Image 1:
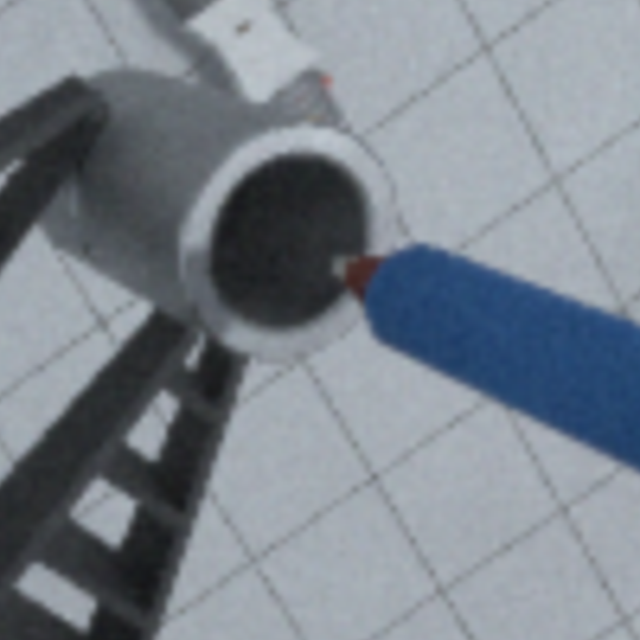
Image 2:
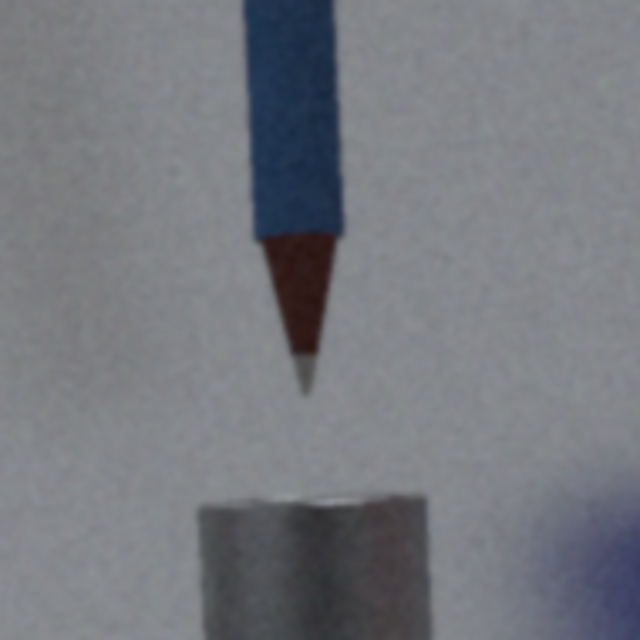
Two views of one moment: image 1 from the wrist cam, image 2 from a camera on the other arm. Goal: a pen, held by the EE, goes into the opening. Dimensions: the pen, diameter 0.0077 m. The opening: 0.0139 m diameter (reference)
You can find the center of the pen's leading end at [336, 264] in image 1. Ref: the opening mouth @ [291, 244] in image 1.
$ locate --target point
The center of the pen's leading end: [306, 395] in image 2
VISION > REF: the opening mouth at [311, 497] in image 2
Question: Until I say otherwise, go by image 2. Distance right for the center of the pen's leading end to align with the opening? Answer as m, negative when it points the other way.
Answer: 0.0000
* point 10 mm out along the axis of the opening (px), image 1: [344, 267]
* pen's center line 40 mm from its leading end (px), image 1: [616, 387]
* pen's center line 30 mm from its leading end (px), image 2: [290, 36]
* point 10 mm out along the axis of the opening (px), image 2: [305, 379]
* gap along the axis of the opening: 0.0087 m
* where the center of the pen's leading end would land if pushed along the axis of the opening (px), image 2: [311, 497]
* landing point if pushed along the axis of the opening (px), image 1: [291, 244]
